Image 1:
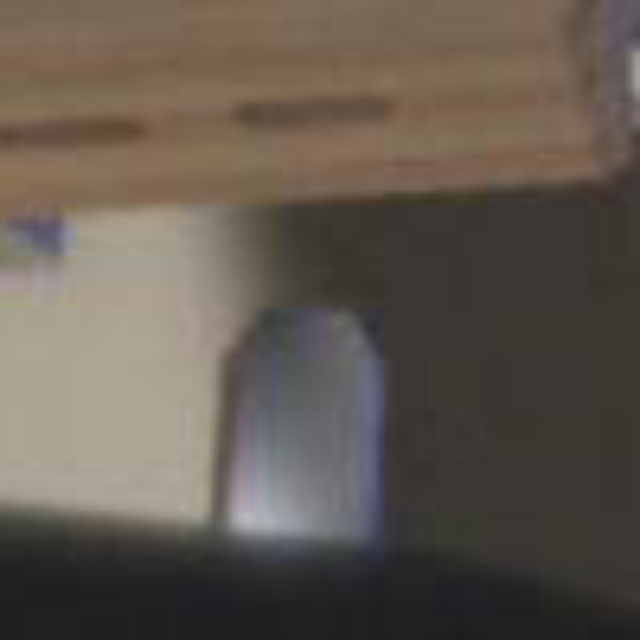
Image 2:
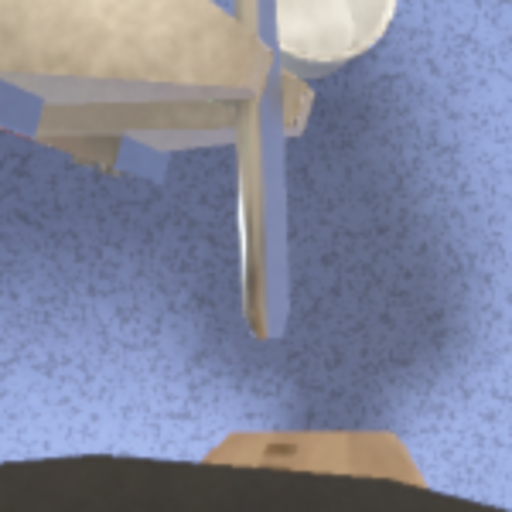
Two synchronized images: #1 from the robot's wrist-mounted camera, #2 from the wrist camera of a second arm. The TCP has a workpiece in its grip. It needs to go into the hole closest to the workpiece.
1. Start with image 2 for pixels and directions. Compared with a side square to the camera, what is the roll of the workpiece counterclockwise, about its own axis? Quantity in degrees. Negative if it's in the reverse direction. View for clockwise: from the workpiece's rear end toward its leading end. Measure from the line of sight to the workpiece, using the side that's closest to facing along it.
-21

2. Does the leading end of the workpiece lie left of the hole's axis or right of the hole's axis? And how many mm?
1.8 mm left

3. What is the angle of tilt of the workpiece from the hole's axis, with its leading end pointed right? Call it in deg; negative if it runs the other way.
1

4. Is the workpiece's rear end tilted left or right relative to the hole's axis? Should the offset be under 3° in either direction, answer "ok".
ok

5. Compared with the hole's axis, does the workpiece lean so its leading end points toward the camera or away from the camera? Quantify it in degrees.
1° away

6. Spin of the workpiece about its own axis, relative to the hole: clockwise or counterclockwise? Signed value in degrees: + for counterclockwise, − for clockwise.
-15

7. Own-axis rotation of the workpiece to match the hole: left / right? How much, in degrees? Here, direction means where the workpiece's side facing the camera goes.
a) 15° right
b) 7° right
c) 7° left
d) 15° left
a

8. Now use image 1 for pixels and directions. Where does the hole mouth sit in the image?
(316, 112)

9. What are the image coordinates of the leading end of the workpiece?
(303, 312)

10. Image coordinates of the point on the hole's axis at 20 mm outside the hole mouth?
(308, 362)

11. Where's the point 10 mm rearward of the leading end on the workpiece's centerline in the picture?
(296, 442)

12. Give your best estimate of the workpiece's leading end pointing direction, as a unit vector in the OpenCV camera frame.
[0.05, -0.99, 0.16]

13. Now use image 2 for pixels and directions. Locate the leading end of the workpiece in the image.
(267, 338)

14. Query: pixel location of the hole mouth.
(281, 449)

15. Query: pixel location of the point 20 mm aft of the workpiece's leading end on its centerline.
(263, 197)

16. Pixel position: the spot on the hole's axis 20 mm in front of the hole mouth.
(279, 314)

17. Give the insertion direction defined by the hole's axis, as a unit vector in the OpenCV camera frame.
[0.00, 0.99, 0.14]

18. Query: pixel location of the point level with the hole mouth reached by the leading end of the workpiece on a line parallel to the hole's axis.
(269, 449)

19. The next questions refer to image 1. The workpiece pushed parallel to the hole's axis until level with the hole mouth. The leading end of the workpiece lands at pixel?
(310, 102)

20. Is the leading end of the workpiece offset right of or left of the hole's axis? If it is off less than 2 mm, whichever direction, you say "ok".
ok

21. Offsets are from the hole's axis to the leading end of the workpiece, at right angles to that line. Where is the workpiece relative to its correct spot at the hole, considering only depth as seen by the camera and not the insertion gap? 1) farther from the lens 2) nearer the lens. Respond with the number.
2

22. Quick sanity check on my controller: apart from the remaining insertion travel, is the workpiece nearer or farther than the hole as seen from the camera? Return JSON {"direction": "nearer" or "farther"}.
{"direction": "nearer"}
